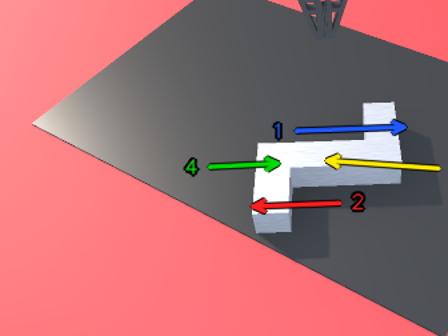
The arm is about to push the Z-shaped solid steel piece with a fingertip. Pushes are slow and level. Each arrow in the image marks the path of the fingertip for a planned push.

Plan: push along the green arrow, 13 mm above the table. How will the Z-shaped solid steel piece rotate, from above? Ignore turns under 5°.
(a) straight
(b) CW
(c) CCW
a
